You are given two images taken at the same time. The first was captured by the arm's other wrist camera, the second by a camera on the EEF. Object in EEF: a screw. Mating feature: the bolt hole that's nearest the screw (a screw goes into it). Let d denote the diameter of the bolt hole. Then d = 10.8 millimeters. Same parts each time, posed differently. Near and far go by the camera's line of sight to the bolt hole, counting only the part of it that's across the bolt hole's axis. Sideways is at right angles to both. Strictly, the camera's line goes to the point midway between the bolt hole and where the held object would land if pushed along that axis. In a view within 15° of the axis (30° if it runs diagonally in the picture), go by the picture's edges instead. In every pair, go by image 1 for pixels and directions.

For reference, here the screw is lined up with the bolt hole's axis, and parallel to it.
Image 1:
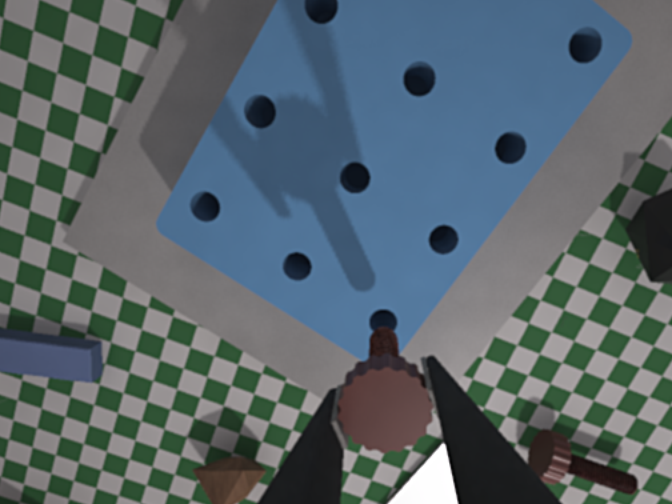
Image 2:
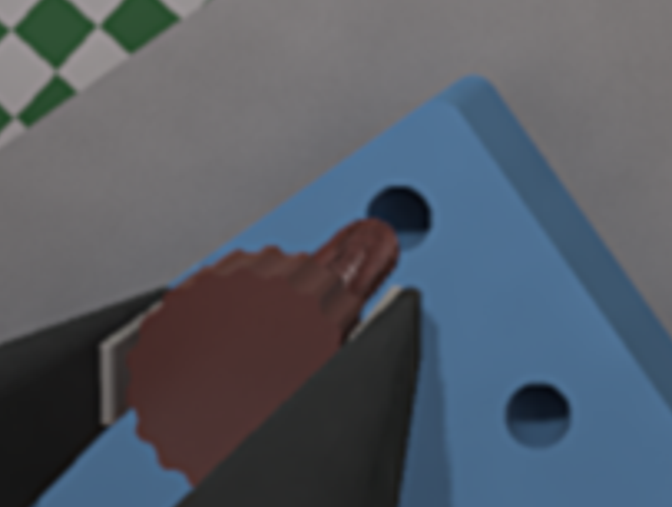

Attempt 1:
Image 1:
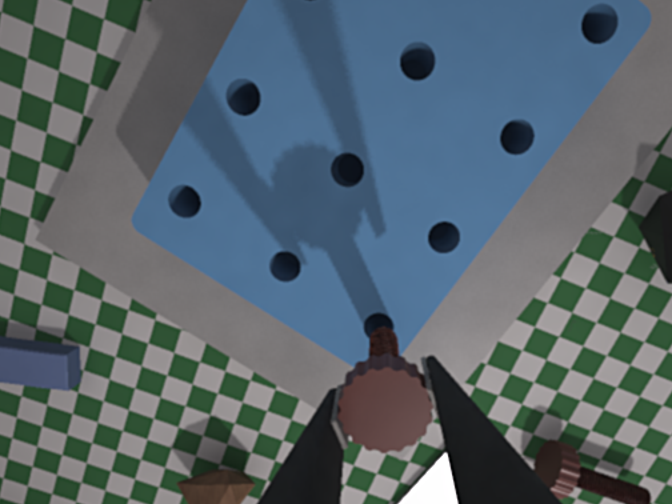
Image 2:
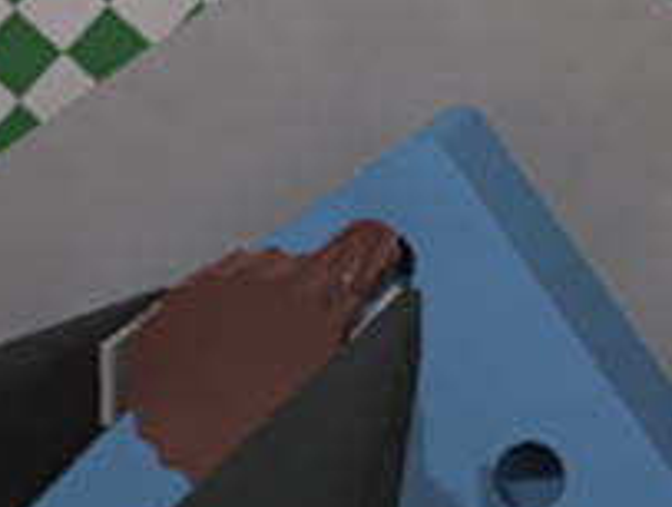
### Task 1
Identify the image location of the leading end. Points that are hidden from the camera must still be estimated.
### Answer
(383, 339)

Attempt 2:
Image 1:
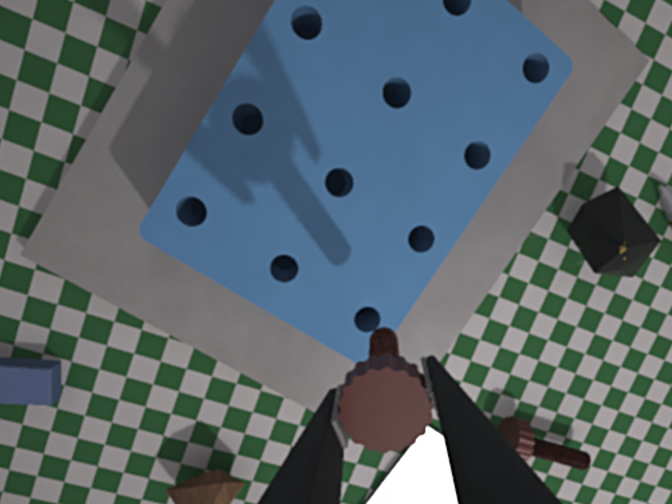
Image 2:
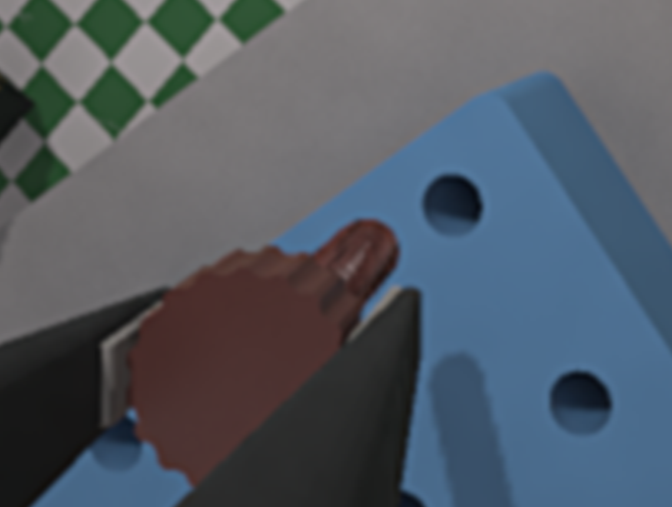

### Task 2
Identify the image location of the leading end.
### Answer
(383, 339)

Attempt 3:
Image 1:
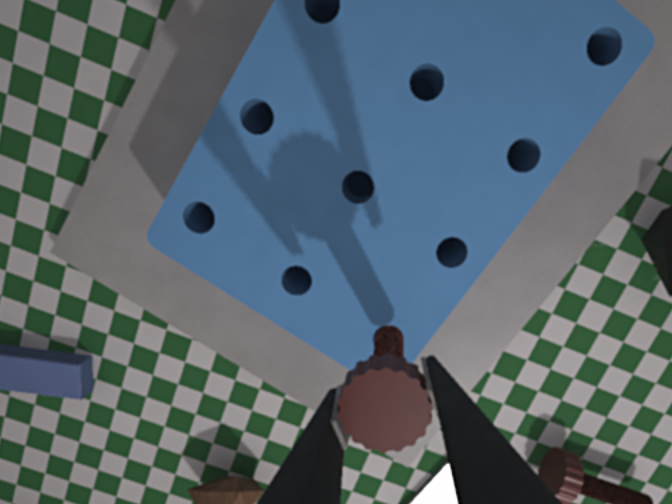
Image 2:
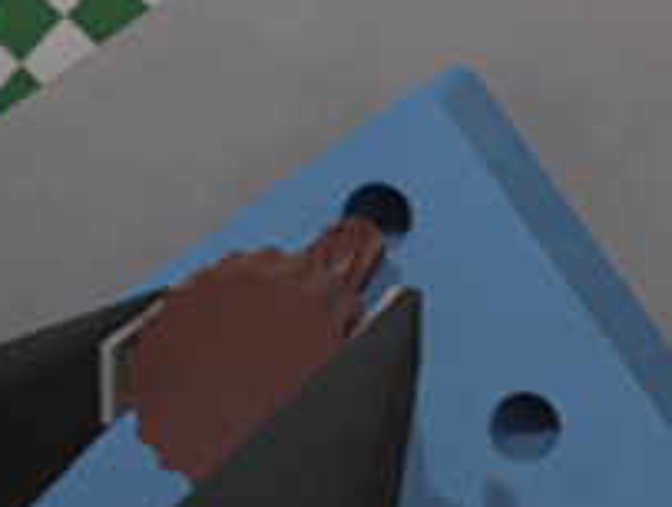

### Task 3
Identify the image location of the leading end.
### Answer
(389, 338)

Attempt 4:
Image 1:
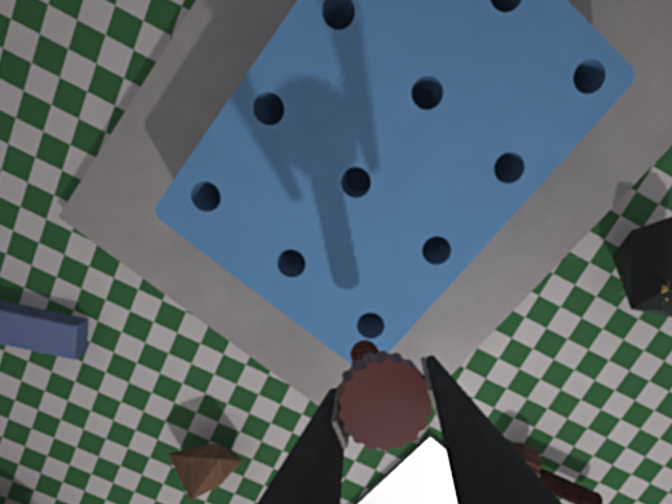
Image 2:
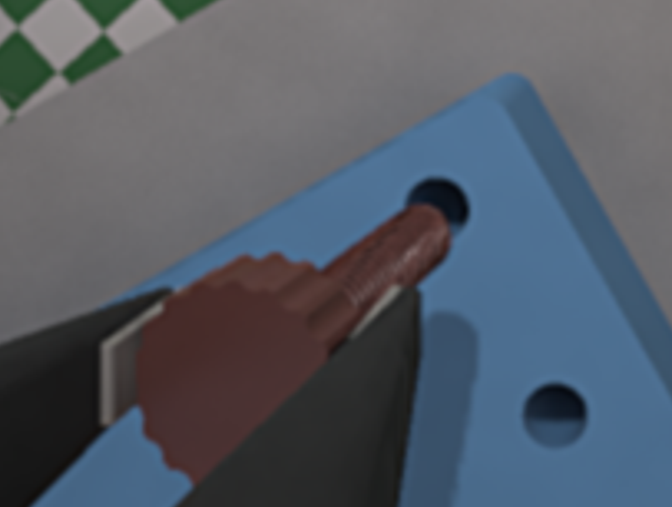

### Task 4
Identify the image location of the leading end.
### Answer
(364, 353)
